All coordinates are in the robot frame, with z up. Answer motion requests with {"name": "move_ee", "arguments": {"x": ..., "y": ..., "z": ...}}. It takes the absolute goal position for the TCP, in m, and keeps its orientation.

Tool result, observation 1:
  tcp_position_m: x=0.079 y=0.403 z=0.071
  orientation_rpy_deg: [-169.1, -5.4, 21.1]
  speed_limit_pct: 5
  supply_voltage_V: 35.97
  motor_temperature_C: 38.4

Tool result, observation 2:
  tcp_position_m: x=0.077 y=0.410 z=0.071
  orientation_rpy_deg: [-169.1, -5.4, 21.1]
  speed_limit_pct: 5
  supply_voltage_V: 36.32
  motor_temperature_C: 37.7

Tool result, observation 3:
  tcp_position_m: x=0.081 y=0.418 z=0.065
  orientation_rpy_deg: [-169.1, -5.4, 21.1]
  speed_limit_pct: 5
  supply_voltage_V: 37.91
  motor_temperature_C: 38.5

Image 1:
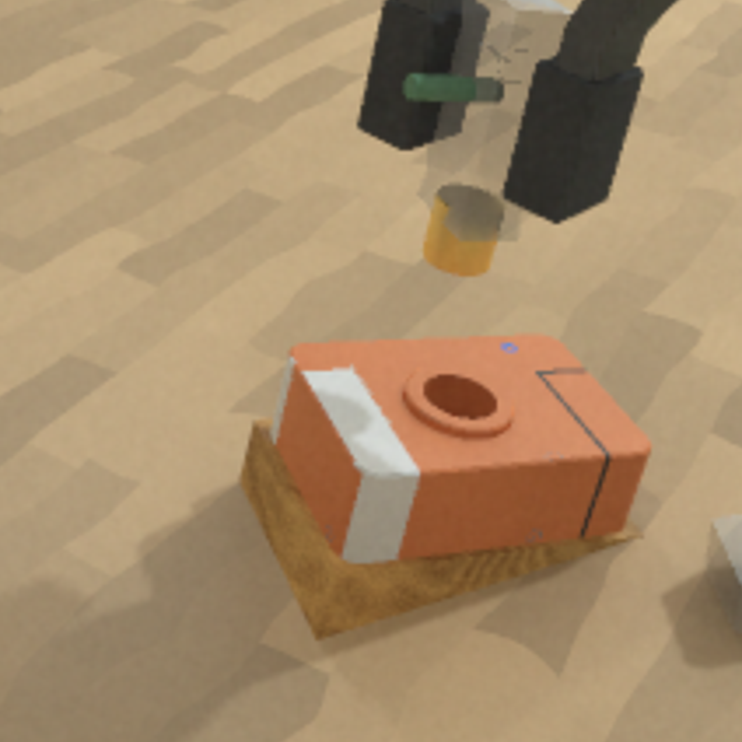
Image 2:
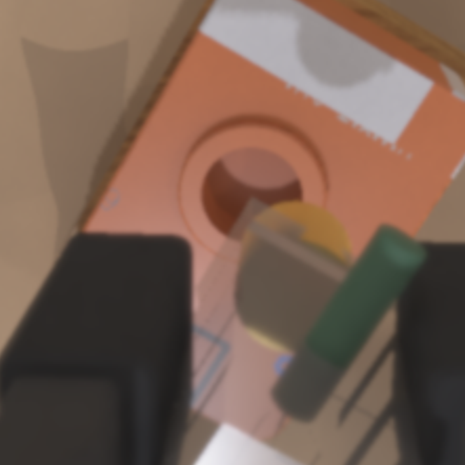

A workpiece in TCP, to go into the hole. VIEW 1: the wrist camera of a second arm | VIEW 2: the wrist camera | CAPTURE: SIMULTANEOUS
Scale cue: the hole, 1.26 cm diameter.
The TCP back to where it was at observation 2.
{"name": "move_ee", "arguments": {"x": 0.077, "y": 0.410, "z": 0.071}}

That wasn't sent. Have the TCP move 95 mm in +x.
{"name": "move_ee", "arguments": {"x": 0.176, "y": 0.418, "z": 0.065}}
